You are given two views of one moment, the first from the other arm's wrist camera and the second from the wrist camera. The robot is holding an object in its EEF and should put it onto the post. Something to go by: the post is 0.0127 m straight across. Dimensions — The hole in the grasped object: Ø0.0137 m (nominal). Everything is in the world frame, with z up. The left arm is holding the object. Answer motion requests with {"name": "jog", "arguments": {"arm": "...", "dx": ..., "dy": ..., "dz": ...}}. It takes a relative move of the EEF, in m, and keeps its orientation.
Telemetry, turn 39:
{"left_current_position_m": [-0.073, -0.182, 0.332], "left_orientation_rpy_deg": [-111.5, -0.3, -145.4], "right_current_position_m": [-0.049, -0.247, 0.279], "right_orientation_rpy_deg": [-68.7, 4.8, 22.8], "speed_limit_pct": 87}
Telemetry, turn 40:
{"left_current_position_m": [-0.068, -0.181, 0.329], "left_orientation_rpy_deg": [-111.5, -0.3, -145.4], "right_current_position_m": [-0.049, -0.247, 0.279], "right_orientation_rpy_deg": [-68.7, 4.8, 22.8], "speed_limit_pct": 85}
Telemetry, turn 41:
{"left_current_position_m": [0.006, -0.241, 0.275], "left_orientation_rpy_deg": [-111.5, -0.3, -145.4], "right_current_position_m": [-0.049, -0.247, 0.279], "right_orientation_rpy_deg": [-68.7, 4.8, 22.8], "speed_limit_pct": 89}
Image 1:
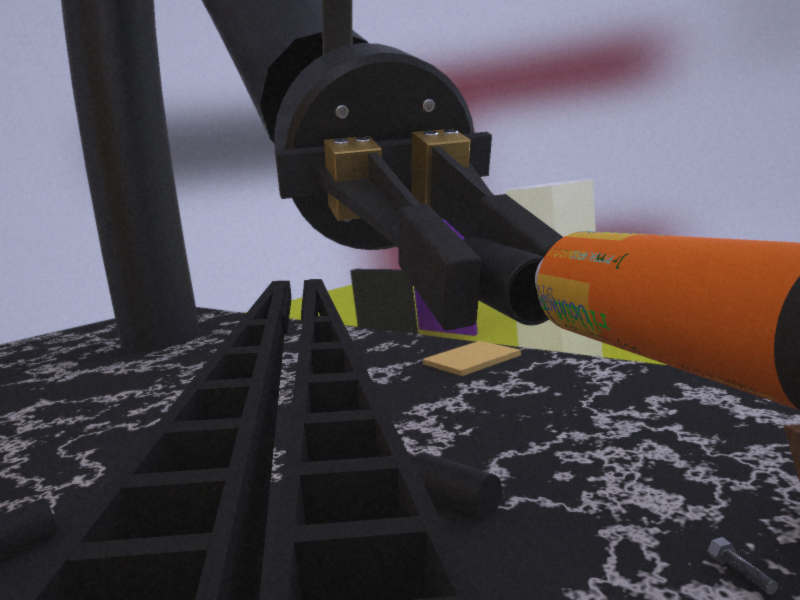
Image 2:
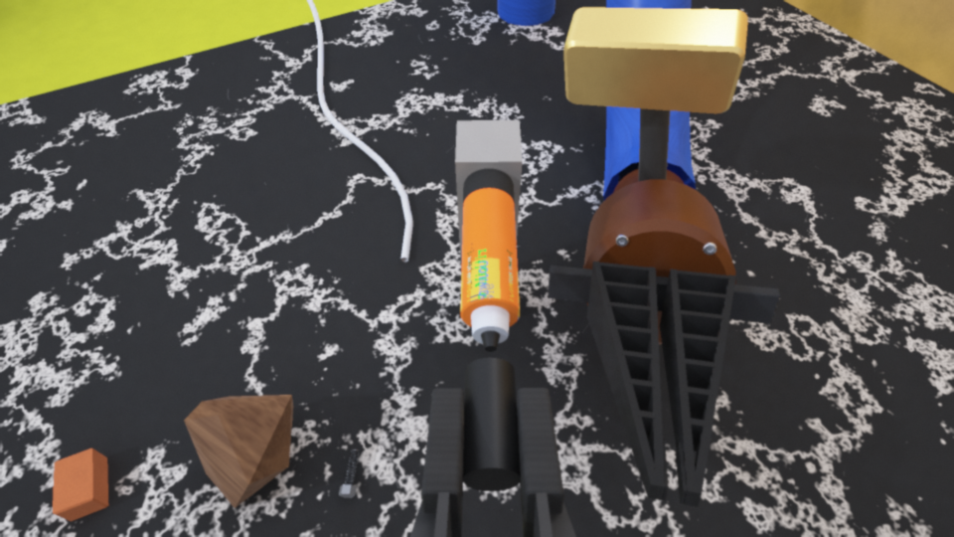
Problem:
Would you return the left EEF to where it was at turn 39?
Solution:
{"name": "jog", "arguments": {"arm": "left", "dx": -0.079, "dy": 0.059, "dz": 0.057}}
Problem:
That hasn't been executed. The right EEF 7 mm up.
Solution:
{"name": "jog", "arguments": {"arm": "right", "dx": 0.000, "dy": 0.000, "dz": 0.007}}
